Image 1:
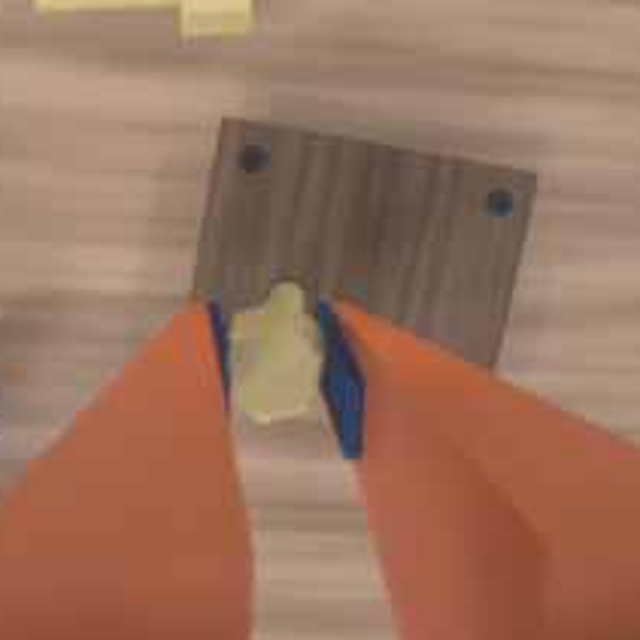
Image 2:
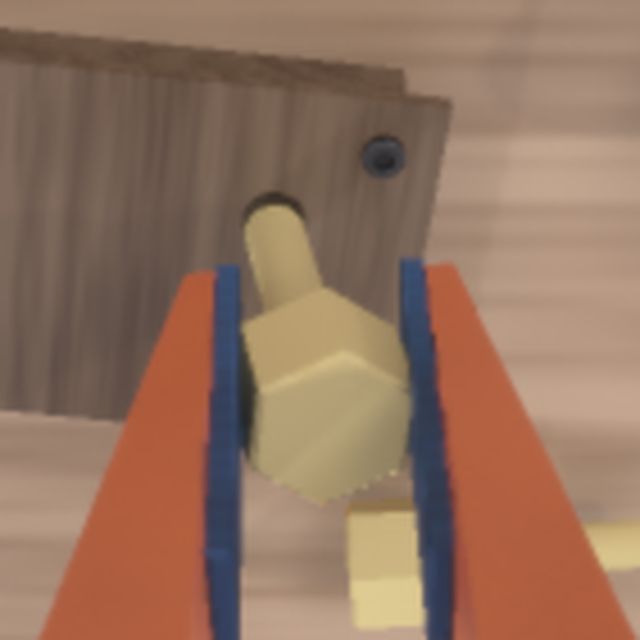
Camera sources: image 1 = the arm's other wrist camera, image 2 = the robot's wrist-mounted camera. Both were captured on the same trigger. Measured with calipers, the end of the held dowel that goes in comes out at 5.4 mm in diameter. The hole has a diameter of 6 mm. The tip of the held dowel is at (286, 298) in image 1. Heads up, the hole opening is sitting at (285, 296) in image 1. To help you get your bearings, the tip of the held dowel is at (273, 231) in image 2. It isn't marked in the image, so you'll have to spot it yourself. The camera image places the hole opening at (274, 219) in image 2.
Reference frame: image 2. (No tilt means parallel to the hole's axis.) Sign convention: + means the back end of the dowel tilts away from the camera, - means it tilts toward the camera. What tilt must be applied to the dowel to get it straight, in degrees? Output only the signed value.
+5

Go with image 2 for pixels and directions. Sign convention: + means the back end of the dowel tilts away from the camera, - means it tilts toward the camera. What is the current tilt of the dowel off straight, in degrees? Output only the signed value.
-5

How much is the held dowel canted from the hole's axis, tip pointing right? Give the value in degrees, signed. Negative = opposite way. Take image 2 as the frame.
-8
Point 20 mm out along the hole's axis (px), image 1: (297, 330)
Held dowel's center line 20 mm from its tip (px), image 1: (277, 341)
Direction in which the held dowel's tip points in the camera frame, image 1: [0.15, -0.22, 0.96]
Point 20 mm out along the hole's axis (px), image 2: (274, 350)
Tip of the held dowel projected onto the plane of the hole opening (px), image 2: (273, 221)
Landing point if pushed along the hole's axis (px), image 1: (285, 295)
